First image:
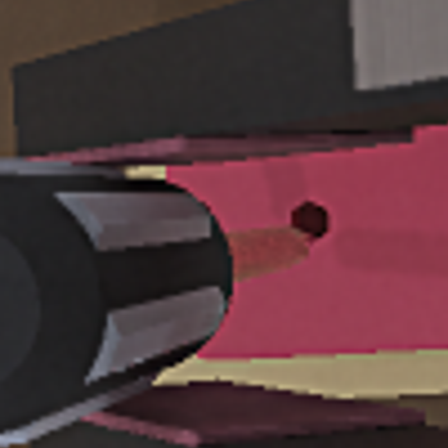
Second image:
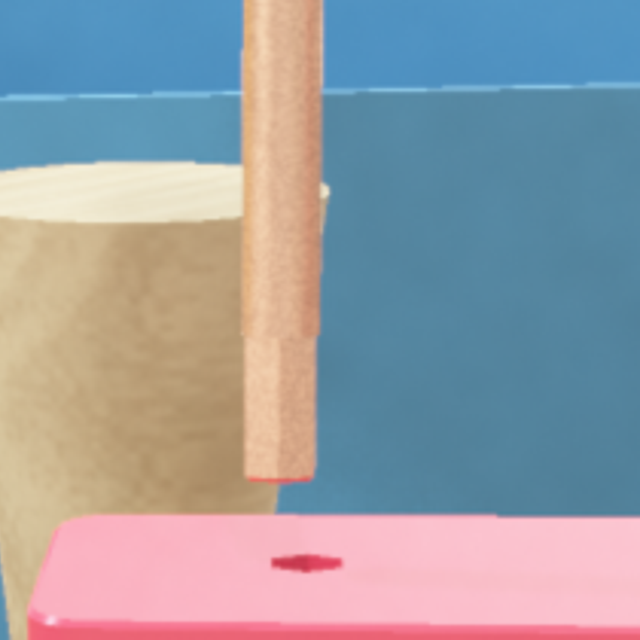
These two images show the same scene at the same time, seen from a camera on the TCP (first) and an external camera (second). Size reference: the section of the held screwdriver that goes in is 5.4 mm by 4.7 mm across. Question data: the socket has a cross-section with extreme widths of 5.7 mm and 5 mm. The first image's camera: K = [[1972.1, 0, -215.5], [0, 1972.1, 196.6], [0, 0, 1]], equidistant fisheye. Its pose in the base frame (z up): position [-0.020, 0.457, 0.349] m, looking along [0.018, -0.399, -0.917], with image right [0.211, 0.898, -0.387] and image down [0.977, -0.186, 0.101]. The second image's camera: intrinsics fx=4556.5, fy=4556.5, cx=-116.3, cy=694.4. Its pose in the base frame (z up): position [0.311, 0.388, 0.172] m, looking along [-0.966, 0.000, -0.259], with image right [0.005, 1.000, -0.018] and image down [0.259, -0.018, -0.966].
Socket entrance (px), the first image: (309, 222)
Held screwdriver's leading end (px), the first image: (290, 246)
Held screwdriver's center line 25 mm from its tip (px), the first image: (257, 252)
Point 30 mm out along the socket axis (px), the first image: (275, 251)
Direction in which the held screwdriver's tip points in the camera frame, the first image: [0.40, 0.00, 0.92]
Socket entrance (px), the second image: (306, 563)
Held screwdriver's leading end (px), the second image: (279, 479)
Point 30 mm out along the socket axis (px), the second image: (309, 135)
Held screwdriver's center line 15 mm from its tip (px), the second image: (281, 261)
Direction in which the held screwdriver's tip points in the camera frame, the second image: [0.01, 0.99, 0.16]
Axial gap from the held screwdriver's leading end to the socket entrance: 6 mm
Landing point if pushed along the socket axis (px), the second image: (279, 570)
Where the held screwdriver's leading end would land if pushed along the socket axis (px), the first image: (297, 240)
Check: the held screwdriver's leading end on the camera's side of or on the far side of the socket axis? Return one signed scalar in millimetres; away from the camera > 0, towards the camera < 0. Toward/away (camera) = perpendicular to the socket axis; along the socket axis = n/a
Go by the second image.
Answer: -2
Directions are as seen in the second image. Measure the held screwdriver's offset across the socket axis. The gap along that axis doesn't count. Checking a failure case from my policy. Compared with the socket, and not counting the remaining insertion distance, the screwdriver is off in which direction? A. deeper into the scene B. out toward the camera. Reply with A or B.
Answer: B
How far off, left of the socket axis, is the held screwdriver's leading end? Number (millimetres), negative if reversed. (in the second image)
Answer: 2
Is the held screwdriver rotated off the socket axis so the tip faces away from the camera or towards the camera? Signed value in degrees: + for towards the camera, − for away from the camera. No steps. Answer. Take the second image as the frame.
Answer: 6
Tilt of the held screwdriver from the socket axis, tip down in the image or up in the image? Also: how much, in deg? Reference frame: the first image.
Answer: 6 degrees down
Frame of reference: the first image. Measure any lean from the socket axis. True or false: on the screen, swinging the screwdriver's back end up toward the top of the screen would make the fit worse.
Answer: True
